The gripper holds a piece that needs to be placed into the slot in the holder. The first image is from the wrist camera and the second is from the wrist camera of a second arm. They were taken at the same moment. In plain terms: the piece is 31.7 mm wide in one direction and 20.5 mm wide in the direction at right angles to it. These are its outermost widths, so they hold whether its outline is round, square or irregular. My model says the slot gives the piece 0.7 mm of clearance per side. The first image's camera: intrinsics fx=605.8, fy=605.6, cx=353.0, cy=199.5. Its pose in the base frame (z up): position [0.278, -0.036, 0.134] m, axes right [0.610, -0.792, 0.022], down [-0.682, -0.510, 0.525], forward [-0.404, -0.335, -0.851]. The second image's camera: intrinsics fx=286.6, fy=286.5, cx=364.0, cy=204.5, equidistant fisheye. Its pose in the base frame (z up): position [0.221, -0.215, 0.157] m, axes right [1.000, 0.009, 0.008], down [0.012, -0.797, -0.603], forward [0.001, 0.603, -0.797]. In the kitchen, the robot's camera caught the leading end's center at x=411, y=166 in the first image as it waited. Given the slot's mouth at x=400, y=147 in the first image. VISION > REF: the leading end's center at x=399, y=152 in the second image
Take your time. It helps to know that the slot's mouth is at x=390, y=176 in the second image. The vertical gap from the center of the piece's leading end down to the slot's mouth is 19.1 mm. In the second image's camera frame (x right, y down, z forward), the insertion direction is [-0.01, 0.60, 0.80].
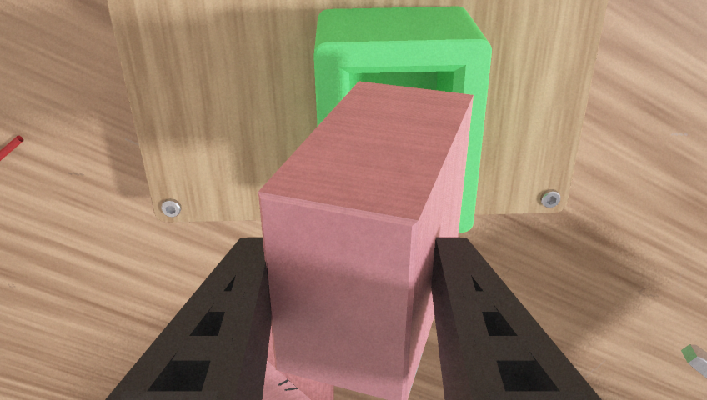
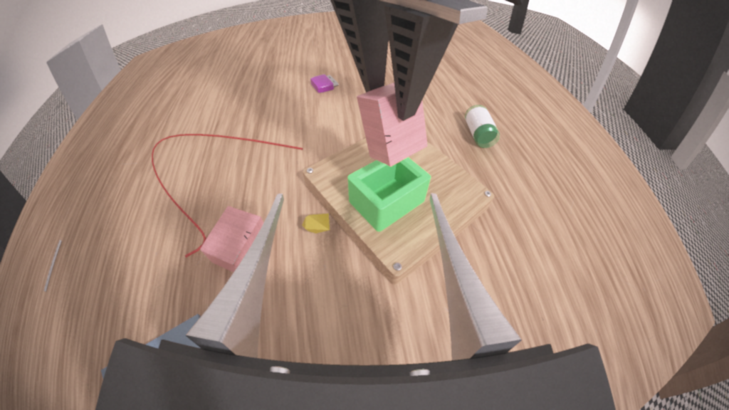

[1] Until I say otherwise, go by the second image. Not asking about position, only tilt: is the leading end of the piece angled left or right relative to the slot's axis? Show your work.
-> Leading end at x=399, y=152
30 mm back along its center line: x=391, y=108
If it were straight, that would be at x=403, y=113
The difference has a component of 12.6 px left
At about 1.72 px/mm, that's 12.6 / 1.72 = 7.3 mm
Its rear end leans asin(7.3 / 30) = 14° that way, so its leading end points right
=> right
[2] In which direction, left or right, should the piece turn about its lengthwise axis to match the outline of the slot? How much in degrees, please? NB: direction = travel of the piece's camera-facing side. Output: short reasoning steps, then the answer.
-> Across its leading end, its midline runs from x=380, y=161 to x=415, y=143
Matched to the slot, that would run from x=380, y=162 to x=415, y=143
So it's rolled about 1° left
=> 1° right
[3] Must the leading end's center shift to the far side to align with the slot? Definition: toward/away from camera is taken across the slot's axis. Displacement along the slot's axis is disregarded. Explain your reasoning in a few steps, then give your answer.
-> The second image: leading end at x=399, y=152, slot at x=390, y=176
The first image: leading end at x=411, y=166, slot at x=400, y=147
Let g be the gap along the axis, d the offset away from the second image's camera, and s the offset to the right in the second image
s ≈ 4.0 mm
In the second image it looks 15.9 mm out along the axis: 0.68 g + 0.73 d - 0.01 s = 15.9
In the first image it looks 3.9 mm out along the axis: 0.46 g - 0.75 d - 0.47 s = 3.9
Solving: g = 19.1 mm, d = 4.0 mm
=> no
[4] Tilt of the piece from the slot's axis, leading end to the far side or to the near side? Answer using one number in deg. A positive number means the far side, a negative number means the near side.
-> -14
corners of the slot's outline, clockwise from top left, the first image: x=349, y=76, x=455, y=74, x=445, y=209, x=352, y=211
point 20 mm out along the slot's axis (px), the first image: x=409, y=194
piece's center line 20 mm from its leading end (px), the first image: x=381, y=221
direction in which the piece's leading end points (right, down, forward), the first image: [0.32, -0.50, 0.81]
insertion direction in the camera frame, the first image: [-0.02, -0.52, 0.85]
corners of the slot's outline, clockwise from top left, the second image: x=360, y=177, x=397, y=157, x=418, y=174, x=381, y=197
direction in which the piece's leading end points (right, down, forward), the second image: [0.20, 0.78, 0.59]
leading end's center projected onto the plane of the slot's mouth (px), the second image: x=396, y=172
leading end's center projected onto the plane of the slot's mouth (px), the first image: x=401, y=123
